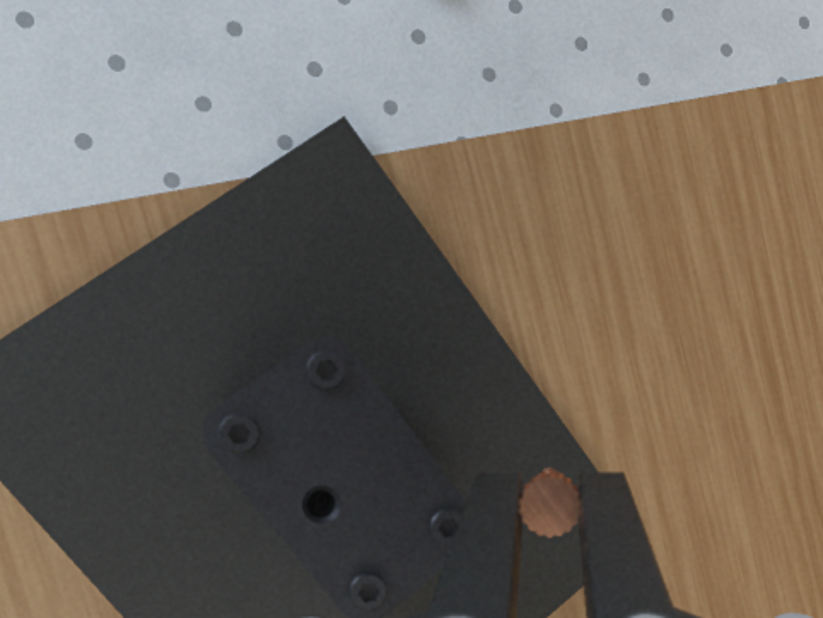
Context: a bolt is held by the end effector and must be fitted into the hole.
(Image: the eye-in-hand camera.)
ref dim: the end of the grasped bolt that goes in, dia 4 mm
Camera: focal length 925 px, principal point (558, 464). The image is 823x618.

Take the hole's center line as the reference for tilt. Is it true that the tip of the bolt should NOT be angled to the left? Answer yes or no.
no
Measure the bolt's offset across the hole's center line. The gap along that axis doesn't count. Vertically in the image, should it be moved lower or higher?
Lower
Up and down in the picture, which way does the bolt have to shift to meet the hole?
Down
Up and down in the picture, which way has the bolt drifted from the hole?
Up
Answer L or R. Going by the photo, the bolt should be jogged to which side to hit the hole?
L
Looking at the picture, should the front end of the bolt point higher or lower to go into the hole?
lower
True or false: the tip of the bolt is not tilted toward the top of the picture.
False
